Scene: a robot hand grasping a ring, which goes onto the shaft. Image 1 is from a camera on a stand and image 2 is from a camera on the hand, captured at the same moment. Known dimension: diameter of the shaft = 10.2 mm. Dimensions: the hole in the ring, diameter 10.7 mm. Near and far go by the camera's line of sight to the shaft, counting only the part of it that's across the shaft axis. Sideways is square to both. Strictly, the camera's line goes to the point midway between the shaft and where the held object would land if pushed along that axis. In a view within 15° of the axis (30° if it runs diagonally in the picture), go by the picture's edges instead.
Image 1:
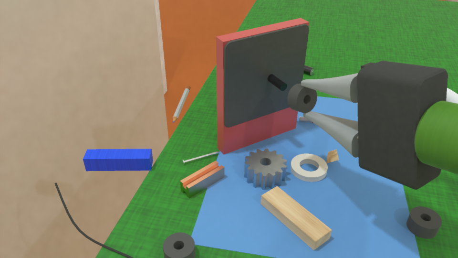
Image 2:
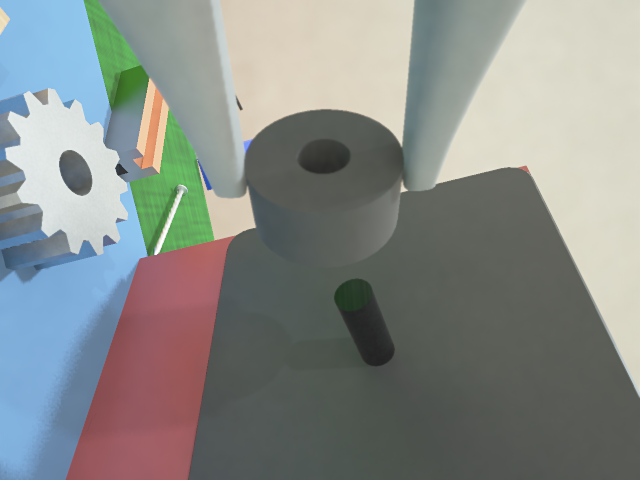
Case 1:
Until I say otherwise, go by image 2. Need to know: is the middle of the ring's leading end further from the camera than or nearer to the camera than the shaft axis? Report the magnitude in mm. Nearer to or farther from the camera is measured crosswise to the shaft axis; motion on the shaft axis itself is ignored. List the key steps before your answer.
Image 2: leading end at x=325, y=211, shaft at x=353, y=294
Image 1: leading end at x=297, y=96, shaft at x=283, y=87
Let g be the gap along the axis, d the offset away from image 2's camera, and s the offset to the right in image 2
s ≈ 1.7 mm
In image 2 it looks 18.8 mm out along the axis: 0.64 g + 0.76 d - 0.01 s = 18.8
In image 1 it looks 19.3 mm out along the axis: 0.74 g - 0.38 d - 0.56 s = 19.3
Solving: g = 28.0 mm, d = 1.2 mm
Final answer: 1.2 mm further

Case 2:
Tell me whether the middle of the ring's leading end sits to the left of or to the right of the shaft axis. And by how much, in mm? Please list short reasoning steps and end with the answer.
Leading end at x=325, y=211, shaft at x=353, y=294
Gap along the axis ≈ 28.0 mm
Pushed straight on, it lands at x=358, y=288
Its miss has a component of 6.8 px to the right
Scale that way ≈ 3.91 px/mm
Offset = 6.8 / 3.91 = 1.7 mm
Final answer: 1.7 mm right

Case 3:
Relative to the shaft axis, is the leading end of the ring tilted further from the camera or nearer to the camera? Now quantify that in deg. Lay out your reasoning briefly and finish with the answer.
Leading end at x=325, y=211
10 mm back along its center line: x=324, y=178
If it were straight, that would be at x=311, y=177
The difference has a component of 3.9 px nearer to the camera
At about 2.89 px/mm, that's 3.9 / 2.89 = 1.3 mm
Its back end leans asin(1.3 / 10) = 7° that way, so its leading end points further from the camera
Final answer: 7° further

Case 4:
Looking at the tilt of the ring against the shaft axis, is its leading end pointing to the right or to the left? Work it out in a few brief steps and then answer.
Leading end at x=325, y=211
10 mm back along its center line: x=324, y=178
If it were straight, that would be at x=311, y=177
The difference has a component of 11.7 px to the right
At about 4.86 px/mm, that's 11.7 / 4.86 = 2.4 mm
Its back end leans asin(2.4 / 10) = 14° that way, so its leading end points to the left
Final answer: left
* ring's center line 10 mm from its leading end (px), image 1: x=303, y=98
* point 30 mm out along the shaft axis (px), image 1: x=299, y=98
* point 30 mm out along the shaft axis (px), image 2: x=316, y=211
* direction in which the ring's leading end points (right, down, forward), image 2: [0.03, 0.67, 0.74]
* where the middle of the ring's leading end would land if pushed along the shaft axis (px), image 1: x=282, y=86

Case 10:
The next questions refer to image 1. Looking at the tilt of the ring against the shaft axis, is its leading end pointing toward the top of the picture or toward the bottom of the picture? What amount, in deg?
14° down
